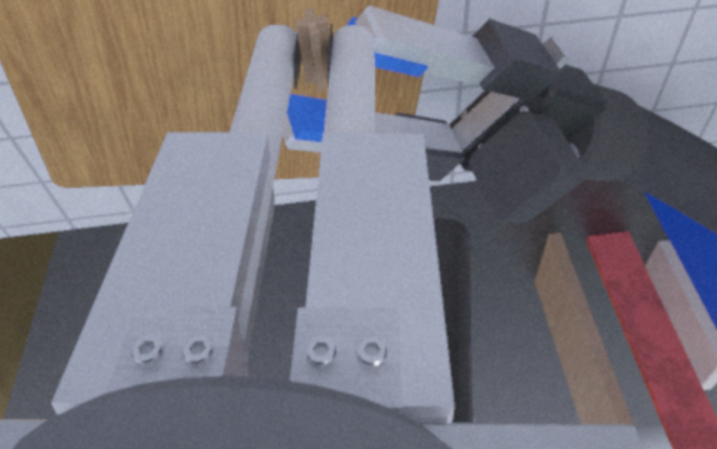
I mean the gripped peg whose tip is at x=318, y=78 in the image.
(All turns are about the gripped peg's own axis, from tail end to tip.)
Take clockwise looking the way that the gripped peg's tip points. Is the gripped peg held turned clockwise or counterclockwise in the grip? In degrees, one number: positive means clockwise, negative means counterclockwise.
-13.5
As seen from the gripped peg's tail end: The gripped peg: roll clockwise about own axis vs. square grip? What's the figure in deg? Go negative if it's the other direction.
-13.5
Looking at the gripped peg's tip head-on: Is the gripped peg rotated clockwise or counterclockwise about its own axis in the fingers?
clockwise
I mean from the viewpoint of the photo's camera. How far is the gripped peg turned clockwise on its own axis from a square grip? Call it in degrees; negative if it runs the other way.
-13.5
